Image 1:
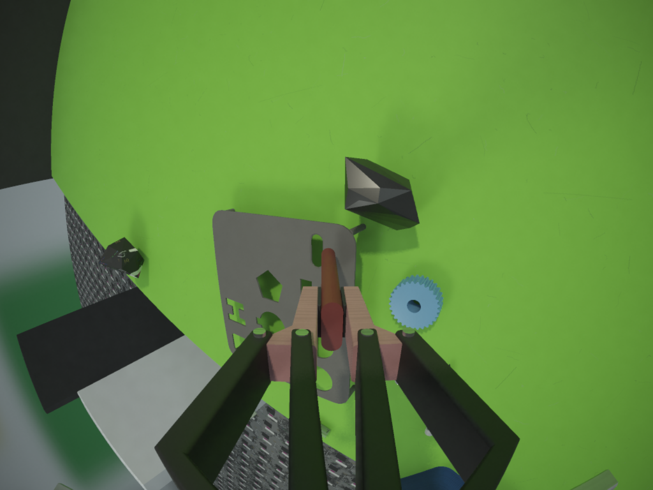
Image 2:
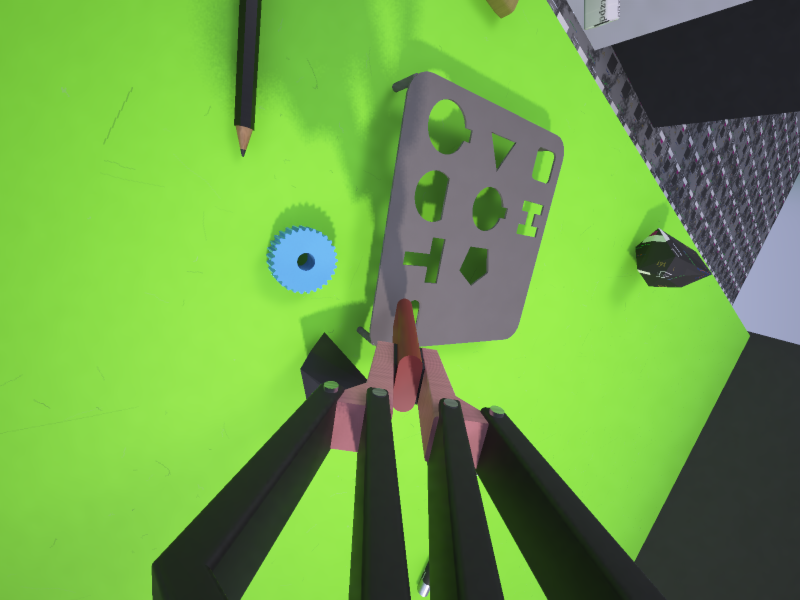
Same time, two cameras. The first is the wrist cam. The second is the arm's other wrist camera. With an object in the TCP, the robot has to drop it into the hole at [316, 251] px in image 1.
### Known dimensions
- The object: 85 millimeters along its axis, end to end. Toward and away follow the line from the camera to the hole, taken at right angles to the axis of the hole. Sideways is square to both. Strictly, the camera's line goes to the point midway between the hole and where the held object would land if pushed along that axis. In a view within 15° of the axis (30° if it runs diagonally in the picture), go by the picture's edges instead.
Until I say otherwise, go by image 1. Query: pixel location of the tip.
(328, 265)
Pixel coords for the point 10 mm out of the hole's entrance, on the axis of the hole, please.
(309, 255)
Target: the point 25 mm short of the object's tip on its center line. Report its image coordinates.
(328, 278)
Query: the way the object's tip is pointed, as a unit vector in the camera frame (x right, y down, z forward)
[-0.01, -0.26, 0.96]
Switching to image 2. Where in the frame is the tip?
(402, 317)
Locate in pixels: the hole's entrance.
(412, 317)
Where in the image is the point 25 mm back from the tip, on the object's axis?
(403, 331)
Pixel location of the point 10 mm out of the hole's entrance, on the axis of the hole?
(420, 322)
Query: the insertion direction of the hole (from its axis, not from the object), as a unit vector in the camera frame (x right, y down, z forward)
[-0.53, -0.29, 0.80]
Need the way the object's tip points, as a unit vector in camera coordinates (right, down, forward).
[-0.01, -0.26, 0.96]
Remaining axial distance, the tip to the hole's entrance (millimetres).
10.8 mm
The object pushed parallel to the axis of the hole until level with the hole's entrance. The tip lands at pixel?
(393, 312)
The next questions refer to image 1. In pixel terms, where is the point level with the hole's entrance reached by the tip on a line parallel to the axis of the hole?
(335, 260)
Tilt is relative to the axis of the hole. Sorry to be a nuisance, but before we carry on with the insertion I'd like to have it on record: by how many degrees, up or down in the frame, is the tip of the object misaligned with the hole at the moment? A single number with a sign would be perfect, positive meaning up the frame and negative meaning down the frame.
+16°
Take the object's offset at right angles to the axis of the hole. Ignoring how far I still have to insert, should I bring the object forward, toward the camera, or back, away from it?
I should bring it back.
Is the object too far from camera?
No
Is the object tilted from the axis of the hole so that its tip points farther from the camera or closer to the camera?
farther
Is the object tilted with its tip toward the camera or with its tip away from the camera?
It's tilted 27° with its tip away from the camera.
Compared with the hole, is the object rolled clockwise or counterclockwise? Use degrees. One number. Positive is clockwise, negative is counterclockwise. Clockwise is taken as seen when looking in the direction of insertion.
0
